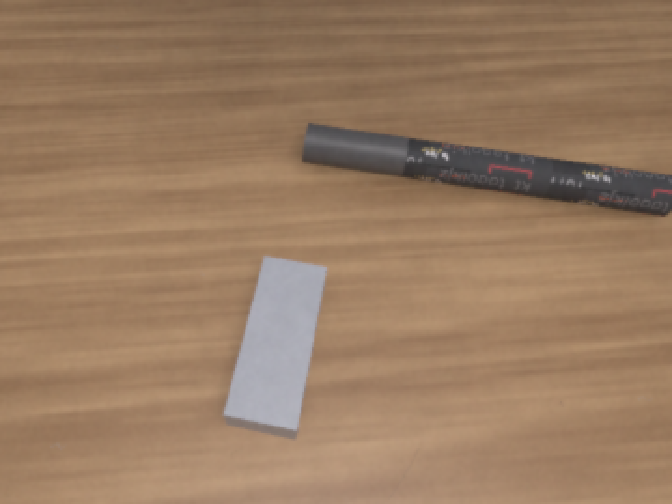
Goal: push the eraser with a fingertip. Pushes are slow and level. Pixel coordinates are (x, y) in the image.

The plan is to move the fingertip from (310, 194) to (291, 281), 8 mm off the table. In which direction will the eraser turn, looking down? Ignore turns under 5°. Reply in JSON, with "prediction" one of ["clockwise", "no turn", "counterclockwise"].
{"prediction": "no turn"}
